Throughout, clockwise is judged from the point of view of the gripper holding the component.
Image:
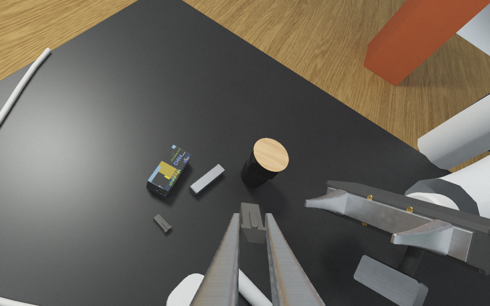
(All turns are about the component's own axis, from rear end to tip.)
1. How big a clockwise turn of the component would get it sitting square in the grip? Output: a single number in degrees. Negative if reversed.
-10
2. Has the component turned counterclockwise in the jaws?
no
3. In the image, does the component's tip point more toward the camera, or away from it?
away
